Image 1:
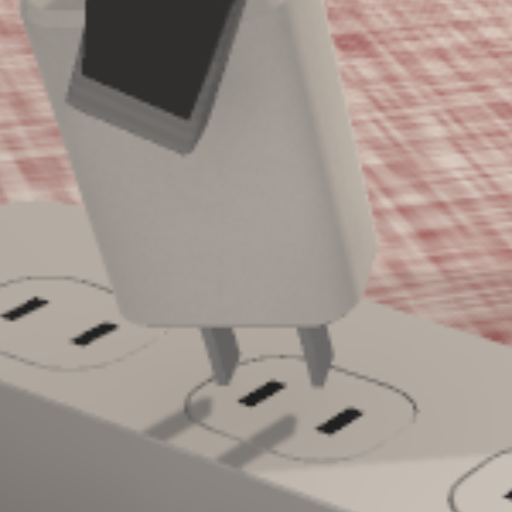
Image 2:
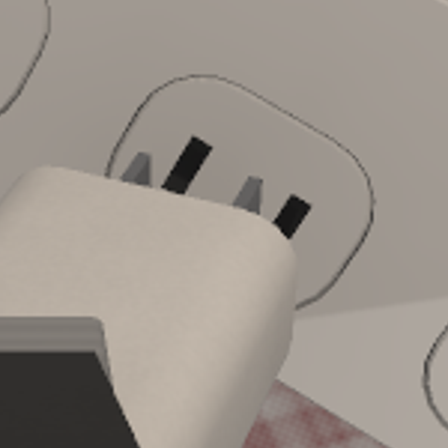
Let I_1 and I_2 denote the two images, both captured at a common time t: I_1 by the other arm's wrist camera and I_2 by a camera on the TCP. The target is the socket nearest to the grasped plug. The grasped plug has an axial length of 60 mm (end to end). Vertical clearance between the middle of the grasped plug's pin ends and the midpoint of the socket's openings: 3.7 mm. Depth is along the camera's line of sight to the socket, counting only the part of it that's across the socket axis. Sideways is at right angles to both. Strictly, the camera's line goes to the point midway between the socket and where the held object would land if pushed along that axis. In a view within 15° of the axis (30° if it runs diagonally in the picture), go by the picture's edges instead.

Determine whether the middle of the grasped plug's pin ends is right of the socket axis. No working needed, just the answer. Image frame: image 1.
no
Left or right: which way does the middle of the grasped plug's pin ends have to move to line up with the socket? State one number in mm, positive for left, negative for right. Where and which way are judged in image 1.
-3
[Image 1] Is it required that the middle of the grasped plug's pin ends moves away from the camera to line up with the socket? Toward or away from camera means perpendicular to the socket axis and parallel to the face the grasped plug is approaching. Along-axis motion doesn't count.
no
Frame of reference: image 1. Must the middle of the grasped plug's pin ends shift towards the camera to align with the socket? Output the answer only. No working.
yes
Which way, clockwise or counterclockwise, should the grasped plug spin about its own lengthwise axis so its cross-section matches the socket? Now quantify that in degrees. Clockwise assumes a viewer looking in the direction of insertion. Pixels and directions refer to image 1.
clockwise, 23.4°
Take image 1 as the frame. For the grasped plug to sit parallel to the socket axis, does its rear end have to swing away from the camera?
yes
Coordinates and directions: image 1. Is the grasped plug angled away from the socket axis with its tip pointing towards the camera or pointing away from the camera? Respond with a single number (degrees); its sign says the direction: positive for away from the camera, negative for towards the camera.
11.5
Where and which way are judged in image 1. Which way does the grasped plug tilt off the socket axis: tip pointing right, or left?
right
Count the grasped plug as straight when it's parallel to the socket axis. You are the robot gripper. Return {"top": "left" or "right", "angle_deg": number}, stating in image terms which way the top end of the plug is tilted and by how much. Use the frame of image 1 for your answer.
{"top": "left", "angle_deg": 10.4}
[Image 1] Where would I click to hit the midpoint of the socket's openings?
(300, 407)
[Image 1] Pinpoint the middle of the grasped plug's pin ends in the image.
(276, 372)
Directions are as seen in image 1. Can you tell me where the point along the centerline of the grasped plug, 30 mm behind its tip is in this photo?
(223, 183)
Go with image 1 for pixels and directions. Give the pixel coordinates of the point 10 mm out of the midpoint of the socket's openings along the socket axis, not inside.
(298, 338)
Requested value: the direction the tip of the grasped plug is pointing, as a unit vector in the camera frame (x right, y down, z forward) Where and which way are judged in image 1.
[0.10, 0.70, 0.70]
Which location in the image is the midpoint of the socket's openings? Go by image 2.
(235, 196)
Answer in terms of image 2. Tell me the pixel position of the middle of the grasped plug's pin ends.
(199, 186)
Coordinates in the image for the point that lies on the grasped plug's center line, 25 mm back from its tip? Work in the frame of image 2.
(117, 318)
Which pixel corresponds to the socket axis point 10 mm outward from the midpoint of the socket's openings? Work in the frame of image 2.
(219, 228)
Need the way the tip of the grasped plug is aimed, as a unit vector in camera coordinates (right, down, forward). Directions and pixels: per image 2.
[0.46, -0.53, 0.71]
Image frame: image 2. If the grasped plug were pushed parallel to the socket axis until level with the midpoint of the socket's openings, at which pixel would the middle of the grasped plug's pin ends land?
(206, 175)
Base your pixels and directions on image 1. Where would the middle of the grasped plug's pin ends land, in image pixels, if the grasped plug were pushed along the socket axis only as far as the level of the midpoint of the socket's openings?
(277, 397)
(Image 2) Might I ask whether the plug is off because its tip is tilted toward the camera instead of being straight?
Yes
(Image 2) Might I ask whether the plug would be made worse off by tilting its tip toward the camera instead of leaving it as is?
Yes
